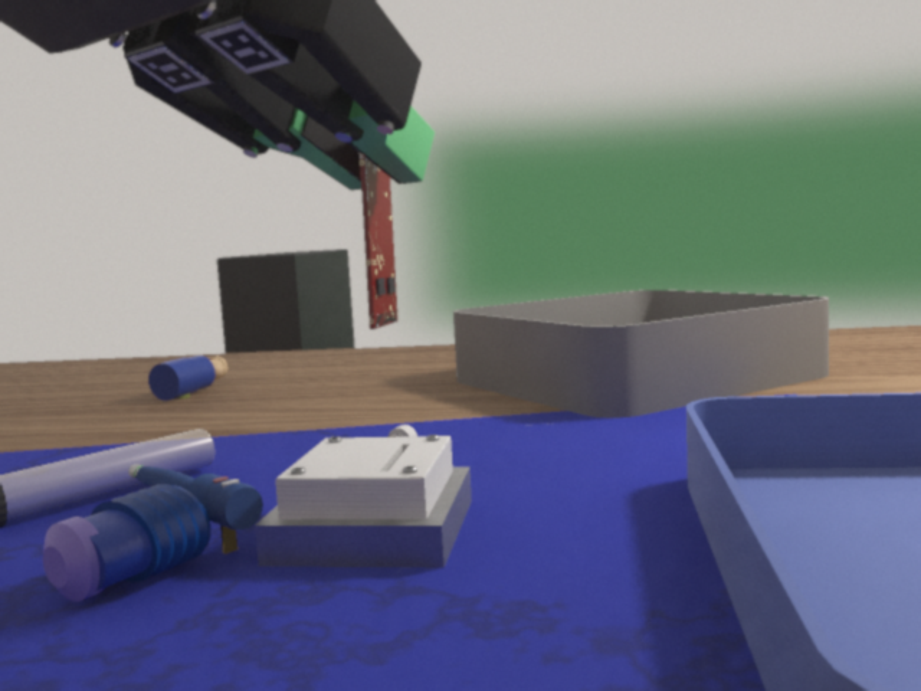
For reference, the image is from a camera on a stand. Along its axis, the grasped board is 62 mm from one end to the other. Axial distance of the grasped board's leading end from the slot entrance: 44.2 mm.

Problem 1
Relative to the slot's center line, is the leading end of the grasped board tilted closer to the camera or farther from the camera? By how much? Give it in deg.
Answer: 2° closer
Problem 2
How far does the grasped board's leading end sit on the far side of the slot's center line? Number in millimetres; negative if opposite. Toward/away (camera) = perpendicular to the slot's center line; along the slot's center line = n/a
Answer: -5.0
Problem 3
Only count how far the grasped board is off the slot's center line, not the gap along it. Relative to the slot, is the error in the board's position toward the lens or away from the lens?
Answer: Toward the lens
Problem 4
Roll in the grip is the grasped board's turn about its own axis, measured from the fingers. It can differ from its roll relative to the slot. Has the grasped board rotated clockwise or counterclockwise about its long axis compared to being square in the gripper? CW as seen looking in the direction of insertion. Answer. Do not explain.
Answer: Counterclockwise
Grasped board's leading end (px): (384, 325)
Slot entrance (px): (395, 456)
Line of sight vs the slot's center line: 75°
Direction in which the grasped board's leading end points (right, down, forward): [0.05, 0.99, 0.09]
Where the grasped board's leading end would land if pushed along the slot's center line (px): (393, 461)
